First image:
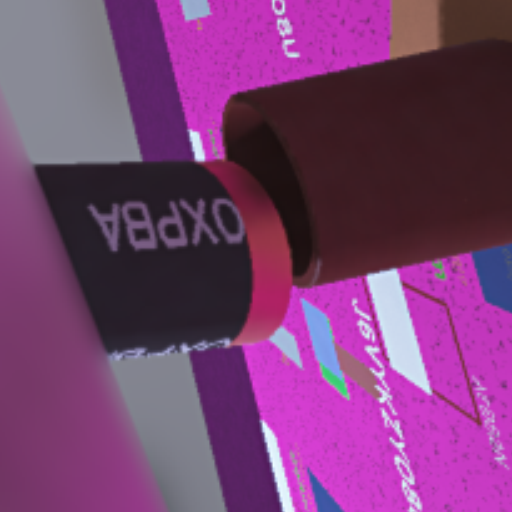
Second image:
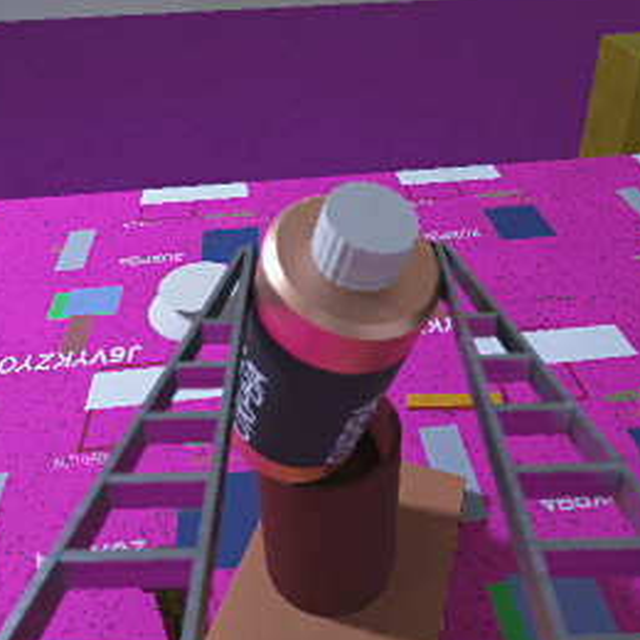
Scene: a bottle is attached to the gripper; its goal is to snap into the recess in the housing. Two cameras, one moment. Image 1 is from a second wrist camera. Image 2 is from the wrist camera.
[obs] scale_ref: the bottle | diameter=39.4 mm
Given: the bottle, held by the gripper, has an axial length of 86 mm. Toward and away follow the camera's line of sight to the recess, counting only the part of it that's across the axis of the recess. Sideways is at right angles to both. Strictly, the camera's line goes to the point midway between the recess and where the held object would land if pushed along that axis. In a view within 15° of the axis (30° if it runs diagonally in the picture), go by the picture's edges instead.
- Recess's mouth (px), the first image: (263, 186)
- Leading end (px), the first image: (236, 246)
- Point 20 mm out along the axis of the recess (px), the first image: (181, 204)
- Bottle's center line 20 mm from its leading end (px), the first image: (158, 252)
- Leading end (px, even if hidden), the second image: (291, 415)
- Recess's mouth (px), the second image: (326, 426)
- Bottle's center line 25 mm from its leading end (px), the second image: (309, 372)
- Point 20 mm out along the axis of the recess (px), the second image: (325, 379)
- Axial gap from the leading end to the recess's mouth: 11.2 mm
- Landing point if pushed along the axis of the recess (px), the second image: (293, 442)
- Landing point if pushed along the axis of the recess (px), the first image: (283, 236)

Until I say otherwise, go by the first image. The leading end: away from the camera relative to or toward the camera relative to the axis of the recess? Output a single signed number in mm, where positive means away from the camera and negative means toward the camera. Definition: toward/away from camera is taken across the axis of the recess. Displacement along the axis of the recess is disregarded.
-1.3

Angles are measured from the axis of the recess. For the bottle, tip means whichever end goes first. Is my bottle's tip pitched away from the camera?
Yes.

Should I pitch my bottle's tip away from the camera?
No.
